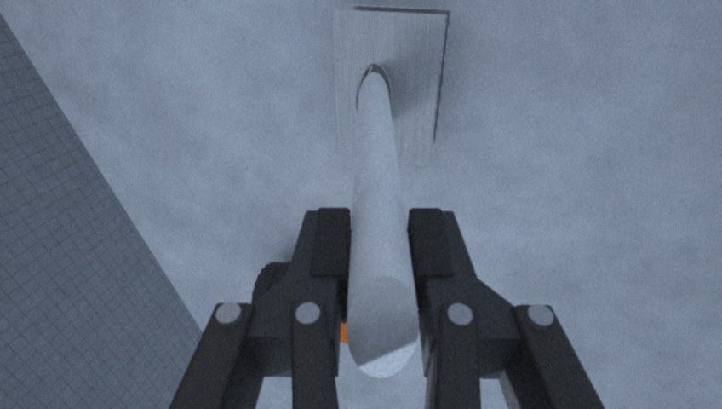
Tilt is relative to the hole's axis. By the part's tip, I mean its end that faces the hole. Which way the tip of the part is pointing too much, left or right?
It points too much to the left.
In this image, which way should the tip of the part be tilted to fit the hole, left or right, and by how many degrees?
Right, 16 degrees
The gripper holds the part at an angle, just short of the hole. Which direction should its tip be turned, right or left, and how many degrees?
Right, 16 degrees
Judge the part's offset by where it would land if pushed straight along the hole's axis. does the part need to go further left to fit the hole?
yes
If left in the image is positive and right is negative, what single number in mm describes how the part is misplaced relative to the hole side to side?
-1.6 mm
